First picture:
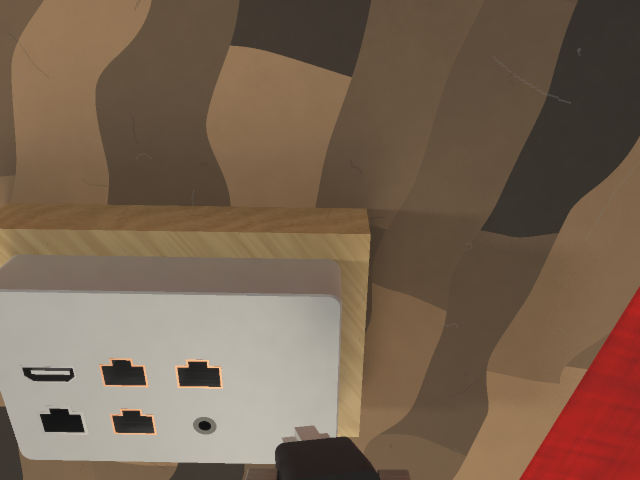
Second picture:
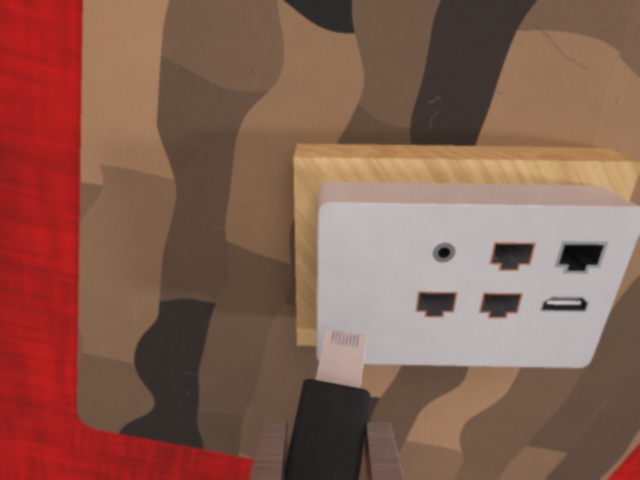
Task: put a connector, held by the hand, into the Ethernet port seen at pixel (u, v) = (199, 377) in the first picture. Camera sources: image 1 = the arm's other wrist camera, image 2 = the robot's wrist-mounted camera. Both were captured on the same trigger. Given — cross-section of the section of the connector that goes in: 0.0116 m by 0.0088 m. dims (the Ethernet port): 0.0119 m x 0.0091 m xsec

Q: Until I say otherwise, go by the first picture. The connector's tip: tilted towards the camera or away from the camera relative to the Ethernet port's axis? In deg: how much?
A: 33° away

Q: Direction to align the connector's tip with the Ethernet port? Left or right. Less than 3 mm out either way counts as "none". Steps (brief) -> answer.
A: Tip at (305,448), Ethernet port at (199,377)
Gap along the axis ≈ 22.3 mm
Pushed straight in, it lands at (308,387)
Its miss has a component of 109.0 px right
Scale that way ≈ 3.49 px/mm
Offset = 109.0 / 3.49 = 31.2 mm
Answer: left

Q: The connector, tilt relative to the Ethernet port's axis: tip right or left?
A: left
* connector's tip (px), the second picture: (346,335)
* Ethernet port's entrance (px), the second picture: (436,302)
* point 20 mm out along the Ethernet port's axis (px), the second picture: (452,340)
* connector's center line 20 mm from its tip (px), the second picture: (333,408)
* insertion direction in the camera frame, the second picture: [0.01, -0.44, 0.90]
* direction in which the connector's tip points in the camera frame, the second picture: [0.20, -0.83, 0.52]
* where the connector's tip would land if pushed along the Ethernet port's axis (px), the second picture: (343,292)
